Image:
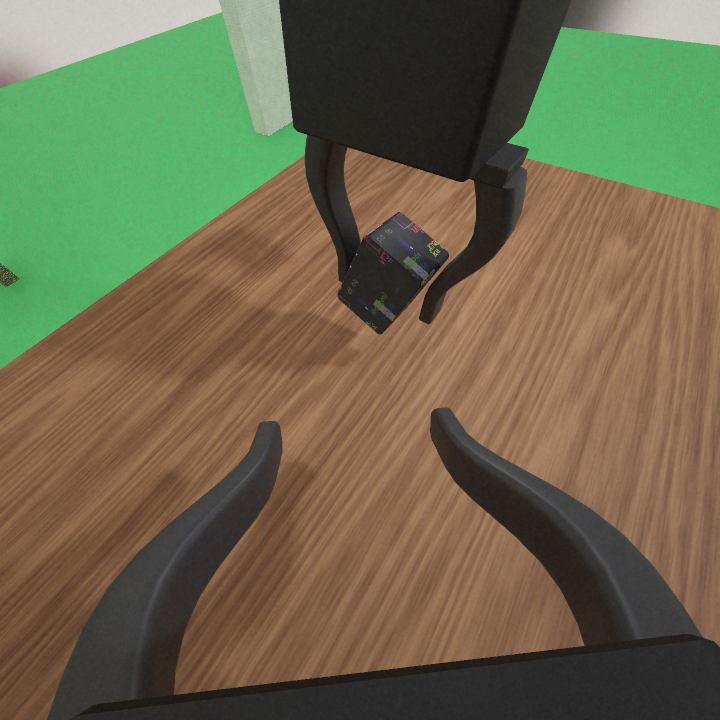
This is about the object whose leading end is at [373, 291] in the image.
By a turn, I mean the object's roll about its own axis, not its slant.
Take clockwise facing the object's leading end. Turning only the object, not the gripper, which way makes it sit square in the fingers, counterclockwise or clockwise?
counterclockwise
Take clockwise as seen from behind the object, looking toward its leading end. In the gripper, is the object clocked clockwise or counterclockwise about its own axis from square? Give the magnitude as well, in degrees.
counterclockwise, 20°
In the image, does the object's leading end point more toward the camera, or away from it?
toward
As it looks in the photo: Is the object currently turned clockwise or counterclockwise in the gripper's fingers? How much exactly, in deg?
clockwise, 20°
